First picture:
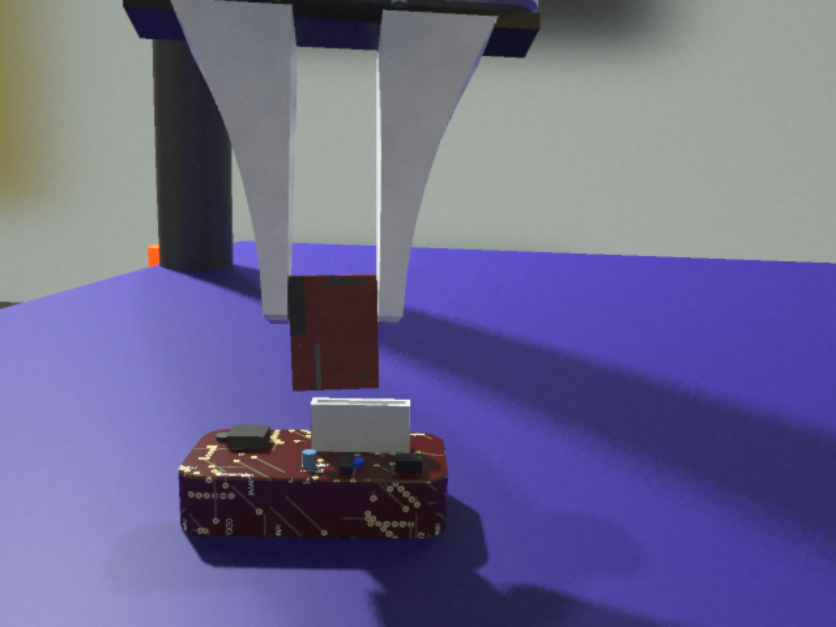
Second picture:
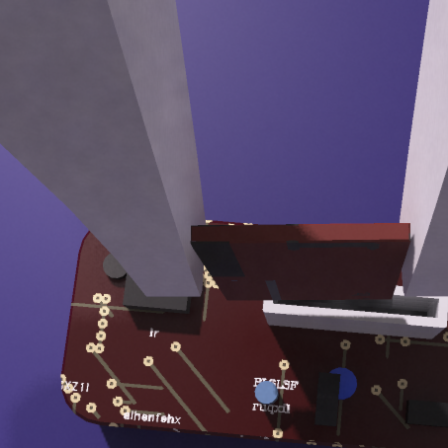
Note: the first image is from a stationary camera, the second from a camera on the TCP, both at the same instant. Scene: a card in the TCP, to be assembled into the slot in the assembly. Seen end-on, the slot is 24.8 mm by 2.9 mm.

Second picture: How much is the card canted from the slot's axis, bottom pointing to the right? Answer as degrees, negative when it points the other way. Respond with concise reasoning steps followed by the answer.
Bottom at (309, 293)
30 mm back along its center line: (300, 237)
If it were straight, that would be at (308, 245)
The difference has a component of 8.4 px to the left
At about 9.02 px/mm, that's 8.4 / 9.02 = 0.9 mm
Its upper end leans asin(0.9 / 30) = 2° that way, so its bottom points to the right
Final answer: +2

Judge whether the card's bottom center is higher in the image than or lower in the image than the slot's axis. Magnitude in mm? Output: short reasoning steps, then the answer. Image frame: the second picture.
Bottom at (309, 293), slot at (355, 301)
Gap along the axis ≈ 3.7 mm
Pushed straight in, it lands at (309, 297)
Its miss has a component of 3.7 px toward the top of the picture
Scale that way ≈ 6.54 px/mm
Offset = 3.7 / 6.54 = 0.6 mm
Final answer: 0.6 mm higher

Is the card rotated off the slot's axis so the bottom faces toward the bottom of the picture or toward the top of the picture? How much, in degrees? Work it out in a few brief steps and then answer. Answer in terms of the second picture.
Bottom at (309, 293)
30 mm back along its center line: (300, 237)
If it were straight, that would be at (308, 245)
The difference has a component of 7.6 px toward the top of the picture
At about 8.76 px/mm, that's 7.6 / 8.76 = 0.9 mm
Its upper end leans asin(0.9 / 30) = 2° that way, so its bottom points toward the bottom of the picture
Final answer: 2° down

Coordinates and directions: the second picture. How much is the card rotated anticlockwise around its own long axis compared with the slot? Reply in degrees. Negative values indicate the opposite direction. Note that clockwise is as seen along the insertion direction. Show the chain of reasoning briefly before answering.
Across its bottom, its midline runs from (227, 293) to (391, 292)
Matched to the slot, that would run from (227, 286) to (391, 299)
So it's rolled about 5° anticlockwise
Final answer: +5
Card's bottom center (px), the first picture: (336, 388)
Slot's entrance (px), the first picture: (361, 401)
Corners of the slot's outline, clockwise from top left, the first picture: (317, 399), (405, 401), (405, 404), (316, 402)
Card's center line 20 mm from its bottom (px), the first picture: (334, 318)
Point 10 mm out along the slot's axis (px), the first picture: (361, 367)
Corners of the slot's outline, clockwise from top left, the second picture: (274, 284), (439, 298), (437, 317), (272, 303)
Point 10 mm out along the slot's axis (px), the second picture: (359, 289)
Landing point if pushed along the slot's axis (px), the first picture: (336, 401)
